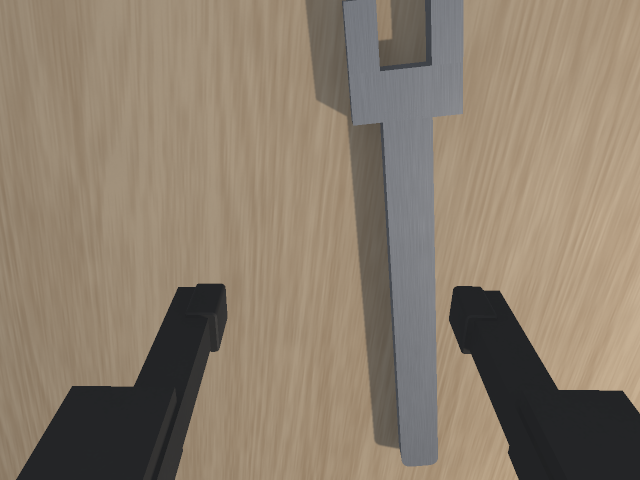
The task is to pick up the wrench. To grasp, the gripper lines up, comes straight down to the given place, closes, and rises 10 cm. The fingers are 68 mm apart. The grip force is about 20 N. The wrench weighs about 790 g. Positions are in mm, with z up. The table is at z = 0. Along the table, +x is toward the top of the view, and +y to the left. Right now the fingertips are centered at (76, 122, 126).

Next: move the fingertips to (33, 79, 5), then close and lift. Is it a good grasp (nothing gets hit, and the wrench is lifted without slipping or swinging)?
Yes.

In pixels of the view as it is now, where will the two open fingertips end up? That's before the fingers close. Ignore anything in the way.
(346, 248) and (472, 250)
